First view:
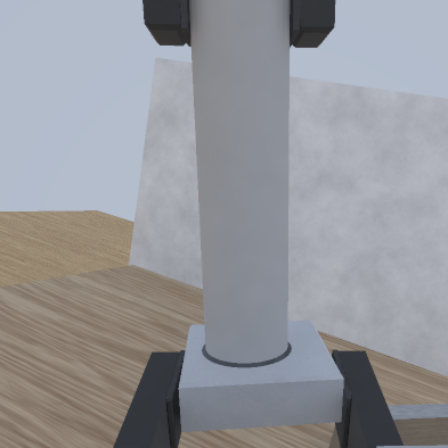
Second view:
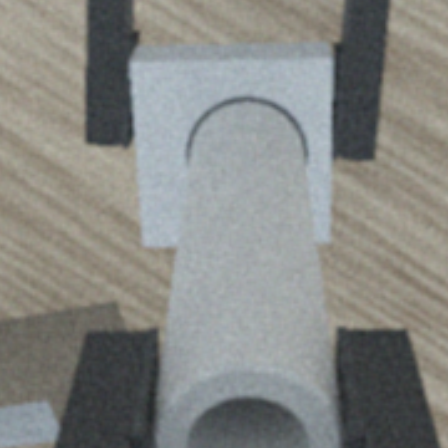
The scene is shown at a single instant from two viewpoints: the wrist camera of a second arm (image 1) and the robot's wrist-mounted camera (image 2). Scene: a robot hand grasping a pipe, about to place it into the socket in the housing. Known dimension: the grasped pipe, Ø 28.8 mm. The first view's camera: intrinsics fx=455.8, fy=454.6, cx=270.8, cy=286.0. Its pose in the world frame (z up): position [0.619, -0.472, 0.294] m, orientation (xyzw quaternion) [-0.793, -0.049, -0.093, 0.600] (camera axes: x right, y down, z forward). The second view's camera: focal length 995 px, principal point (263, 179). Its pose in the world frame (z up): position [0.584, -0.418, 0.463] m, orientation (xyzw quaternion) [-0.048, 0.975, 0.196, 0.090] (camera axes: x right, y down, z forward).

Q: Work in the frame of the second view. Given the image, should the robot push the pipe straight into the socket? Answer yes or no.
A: Yes. It's lined up and straight, so push it straight in.
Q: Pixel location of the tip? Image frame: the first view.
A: (246, 345)
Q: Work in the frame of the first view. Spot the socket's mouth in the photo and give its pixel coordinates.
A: (246, 347)
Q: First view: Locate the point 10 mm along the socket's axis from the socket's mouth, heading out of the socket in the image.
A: (246, 321)
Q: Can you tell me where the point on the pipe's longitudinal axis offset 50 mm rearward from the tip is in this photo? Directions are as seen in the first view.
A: (243, 201)
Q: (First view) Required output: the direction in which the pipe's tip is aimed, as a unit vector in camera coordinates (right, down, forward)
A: [0.00, 0.96, 0.28]
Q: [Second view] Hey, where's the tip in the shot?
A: (247, 155)
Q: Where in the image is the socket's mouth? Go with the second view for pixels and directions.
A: (247, 154)
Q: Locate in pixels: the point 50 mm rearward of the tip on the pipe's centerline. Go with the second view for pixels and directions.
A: (247, 244)
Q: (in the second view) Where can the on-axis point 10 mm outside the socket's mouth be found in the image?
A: (247, 169)
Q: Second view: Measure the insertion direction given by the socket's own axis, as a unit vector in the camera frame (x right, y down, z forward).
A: [-0.02, -0.39, 0.92]
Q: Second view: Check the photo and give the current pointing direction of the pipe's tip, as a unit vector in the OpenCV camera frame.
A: [-0.02, -0.39, 0.92]
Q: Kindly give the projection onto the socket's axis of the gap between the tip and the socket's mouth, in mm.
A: 0.9 mm
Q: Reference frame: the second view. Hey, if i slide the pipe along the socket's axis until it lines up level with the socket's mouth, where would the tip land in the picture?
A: (247, 154)
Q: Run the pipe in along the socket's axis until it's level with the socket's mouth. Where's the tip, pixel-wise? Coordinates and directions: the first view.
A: (246, 347)
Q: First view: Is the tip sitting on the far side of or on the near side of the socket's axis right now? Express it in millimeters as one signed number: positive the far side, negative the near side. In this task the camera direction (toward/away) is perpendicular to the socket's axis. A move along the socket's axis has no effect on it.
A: 0.0
